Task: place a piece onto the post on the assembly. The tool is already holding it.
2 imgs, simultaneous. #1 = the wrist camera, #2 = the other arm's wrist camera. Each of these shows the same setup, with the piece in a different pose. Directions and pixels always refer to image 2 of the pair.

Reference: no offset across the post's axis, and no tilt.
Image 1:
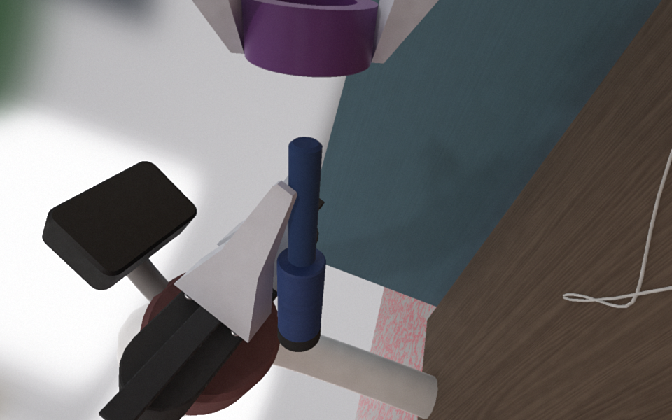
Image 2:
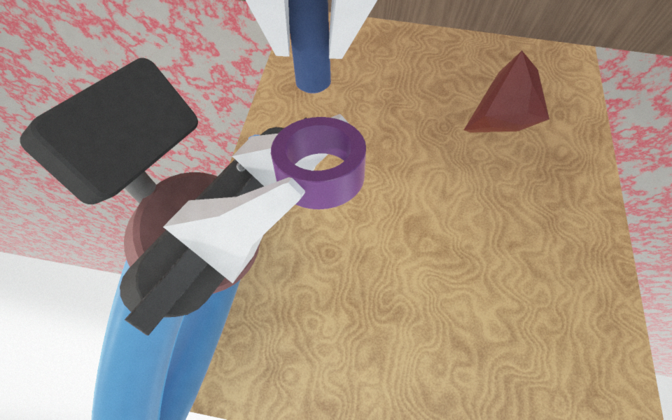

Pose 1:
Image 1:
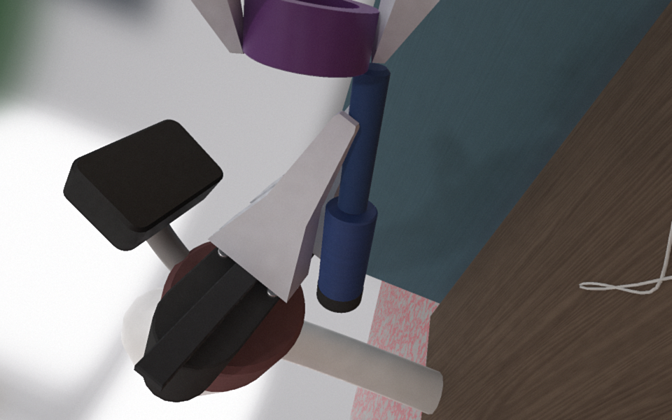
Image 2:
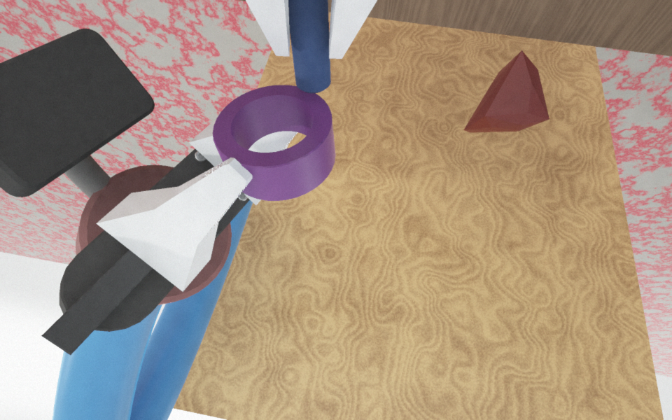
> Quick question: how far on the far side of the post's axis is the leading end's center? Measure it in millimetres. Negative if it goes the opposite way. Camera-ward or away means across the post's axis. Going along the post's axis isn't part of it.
-12

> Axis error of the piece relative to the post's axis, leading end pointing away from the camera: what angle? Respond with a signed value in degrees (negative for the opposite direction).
-3
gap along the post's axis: 1 mm
